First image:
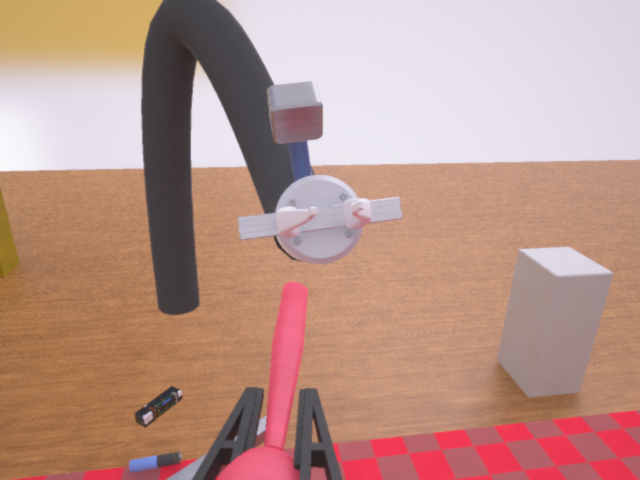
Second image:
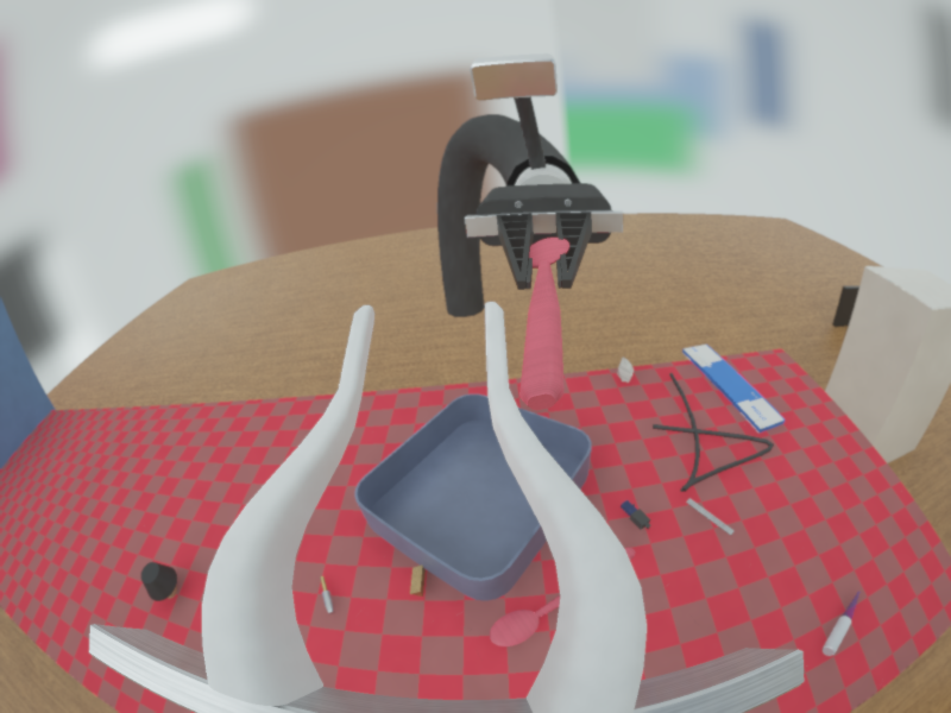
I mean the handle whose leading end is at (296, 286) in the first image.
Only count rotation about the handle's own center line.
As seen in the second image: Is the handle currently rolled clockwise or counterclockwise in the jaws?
Counterclockwise
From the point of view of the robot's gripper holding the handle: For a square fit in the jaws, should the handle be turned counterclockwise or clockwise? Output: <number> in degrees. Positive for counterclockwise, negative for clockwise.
+17.0
